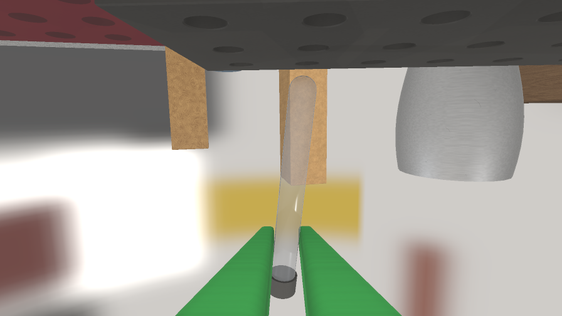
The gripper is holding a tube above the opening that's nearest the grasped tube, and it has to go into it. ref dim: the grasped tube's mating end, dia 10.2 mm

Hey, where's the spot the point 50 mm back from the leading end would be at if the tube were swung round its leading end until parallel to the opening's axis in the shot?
(304, 209)
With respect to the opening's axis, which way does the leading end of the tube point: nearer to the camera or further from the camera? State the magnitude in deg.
nearer, 5°
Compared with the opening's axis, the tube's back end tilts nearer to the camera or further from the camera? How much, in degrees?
further, 5°
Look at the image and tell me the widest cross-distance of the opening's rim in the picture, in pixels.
31 px
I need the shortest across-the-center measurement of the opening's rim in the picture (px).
7 px
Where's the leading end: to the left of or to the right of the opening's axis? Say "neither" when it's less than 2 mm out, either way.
left
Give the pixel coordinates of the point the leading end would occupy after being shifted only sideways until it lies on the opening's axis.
(313, 75)
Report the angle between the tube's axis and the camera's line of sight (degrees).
87°
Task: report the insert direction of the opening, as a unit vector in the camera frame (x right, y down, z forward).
[-0.01, -0.99, -0.14]
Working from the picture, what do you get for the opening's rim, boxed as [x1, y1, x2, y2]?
[297, 44, 329, 52]
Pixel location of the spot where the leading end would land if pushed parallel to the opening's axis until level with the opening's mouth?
(304, 48)
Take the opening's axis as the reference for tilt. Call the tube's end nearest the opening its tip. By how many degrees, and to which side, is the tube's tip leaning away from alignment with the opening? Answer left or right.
7 degrees, right
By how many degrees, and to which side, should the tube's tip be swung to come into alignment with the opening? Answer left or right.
7 degrees, left
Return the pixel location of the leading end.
(304, 75)
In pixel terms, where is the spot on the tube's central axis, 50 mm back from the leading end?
(290, 204)
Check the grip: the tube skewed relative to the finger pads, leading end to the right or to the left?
right
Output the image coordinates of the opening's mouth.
(313, 48)
